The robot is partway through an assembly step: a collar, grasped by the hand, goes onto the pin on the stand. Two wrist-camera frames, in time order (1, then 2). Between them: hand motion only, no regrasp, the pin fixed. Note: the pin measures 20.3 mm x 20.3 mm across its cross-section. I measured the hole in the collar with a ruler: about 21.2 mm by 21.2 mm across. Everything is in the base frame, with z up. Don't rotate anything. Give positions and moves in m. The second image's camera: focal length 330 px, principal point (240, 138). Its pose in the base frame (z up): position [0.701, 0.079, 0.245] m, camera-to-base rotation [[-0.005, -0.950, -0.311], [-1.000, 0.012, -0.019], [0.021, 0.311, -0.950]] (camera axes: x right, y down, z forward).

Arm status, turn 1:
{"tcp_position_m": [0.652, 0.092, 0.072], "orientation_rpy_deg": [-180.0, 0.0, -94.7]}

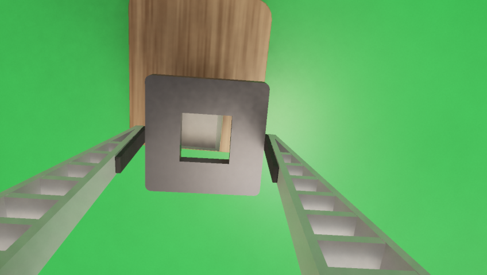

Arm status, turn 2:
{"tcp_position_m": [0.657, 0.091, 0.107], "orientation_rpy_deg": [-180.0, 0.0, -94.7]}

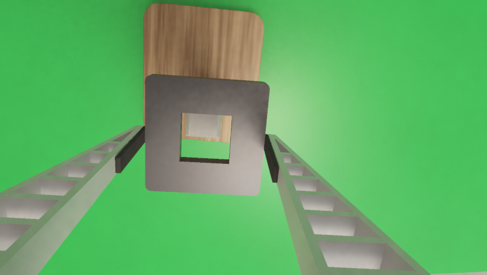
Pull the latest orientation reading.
[-180.0, 0.0, -94.7]
